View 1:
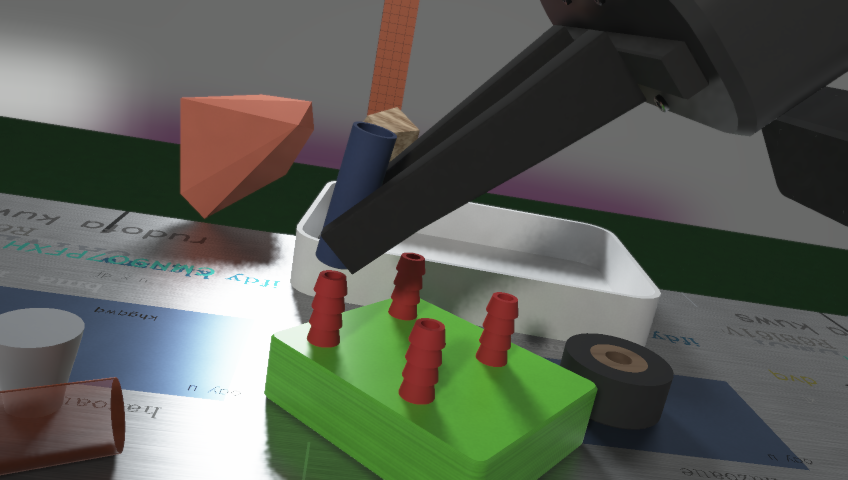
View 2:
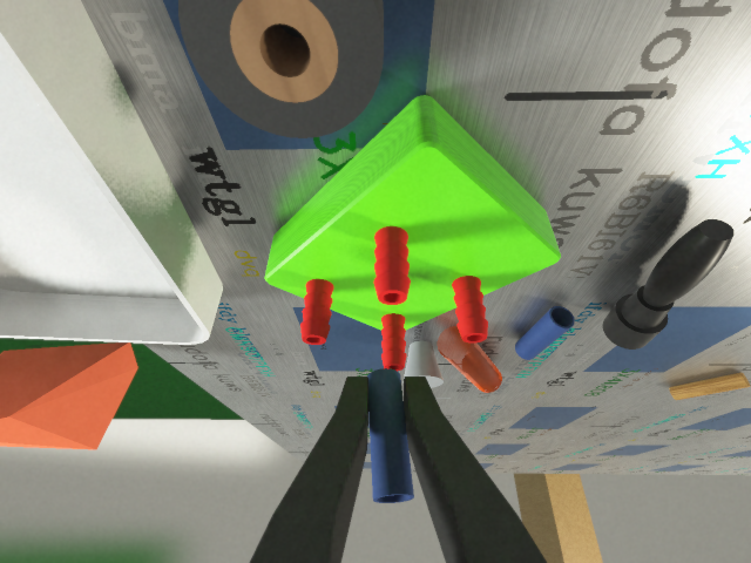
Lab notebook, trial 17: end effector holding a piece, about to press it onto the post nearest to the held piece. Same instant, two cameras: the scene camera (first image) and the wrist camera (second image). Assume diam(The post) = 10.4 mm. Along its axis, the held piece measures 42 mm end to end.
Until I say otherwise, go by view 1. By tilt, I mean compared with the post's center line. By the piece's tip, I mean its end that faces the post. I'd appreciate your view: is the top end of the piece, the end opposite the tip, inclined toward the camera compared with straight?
Yes
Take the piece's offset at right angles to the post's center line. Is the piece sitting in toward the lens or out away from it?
out
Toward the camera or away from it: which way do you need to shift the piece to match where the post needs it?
Toward
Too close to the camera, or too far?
Too far.
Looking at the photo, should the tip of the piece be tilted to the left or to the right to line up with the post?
To the right.
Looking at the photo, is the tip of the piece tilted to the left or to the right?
To the left.
